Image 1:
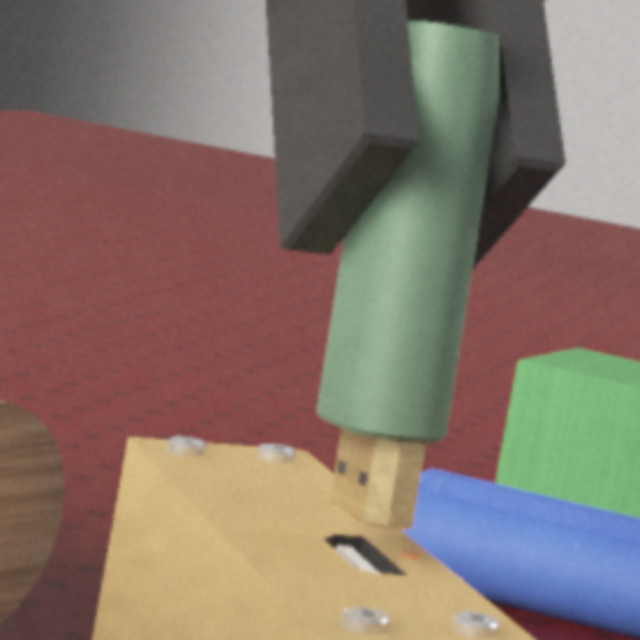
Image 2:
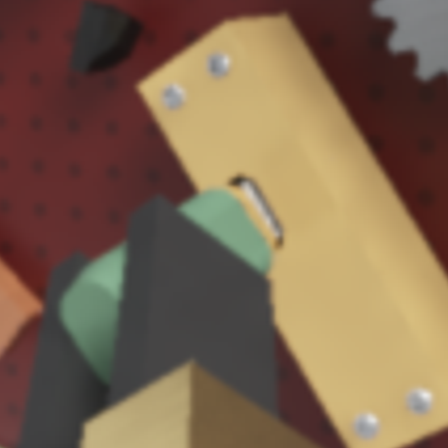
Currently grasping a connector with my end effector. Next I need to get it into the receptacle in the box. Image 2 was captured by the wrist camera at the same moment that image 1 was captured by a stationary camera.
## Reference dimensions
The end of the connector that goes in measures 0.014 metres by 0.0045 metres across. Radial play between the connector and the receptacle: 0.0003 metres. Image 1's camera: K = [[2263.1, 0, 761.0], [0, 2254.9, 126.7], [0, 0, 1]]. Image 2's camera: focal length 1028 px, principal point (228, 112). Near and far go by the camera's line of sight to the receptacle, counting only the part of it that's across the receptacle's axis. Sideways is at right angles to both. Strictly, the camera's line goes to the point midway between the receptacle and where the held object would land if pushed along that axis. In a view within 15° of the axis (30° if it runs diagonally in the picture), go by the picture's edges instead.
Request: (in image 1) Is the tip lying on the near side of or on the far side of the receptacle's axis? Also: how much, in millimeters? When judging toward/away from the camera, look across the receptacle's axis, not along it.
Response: far side, 0.7 mm
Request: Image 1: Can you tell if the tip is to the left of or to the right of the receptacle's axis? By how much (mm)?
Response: left, 0.2 mm
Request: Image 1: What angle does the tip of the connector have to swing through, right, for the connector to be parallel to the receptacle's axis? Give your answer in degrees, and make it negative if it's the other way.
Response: -1.4
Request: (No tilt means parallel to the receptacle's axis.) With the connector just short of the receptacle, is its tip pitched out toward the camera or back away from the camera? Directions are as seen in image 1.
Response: Out toward the camera
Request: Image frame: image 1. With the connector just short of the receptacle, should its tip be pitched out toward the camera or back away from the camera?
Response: Back away from the camera
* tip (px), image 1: (366, 516)
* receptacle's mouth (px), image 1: (361, 553)
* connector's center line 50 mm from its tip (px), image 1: (441, 35)
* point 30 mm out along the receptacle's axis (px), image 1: (413, 266)
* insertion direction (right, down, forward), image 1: [-0.18, 0.98, 0.03]
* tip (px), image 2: (251, 220)
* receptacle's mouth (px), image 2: (258, 211)
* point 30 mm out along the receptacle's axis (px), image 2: (178, 254)
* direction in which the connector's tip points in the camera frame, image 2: [0.38, -0.19, 0.90]
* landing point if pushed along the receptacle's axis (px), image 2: (260, 215)
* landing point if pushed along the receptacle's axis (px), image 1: (359, 551)
